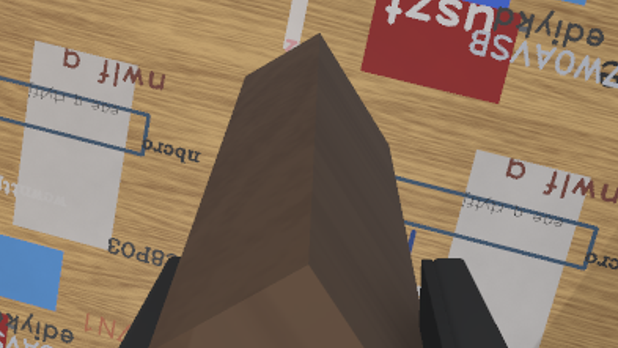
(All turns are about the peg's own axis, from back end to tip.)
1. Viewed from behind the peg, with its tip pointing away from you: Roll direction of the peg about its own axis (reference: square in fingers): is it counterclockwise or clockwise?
counterclockwise
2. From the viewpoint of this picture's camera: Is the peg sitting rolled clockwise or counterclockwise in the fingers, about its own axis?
counterclockwise
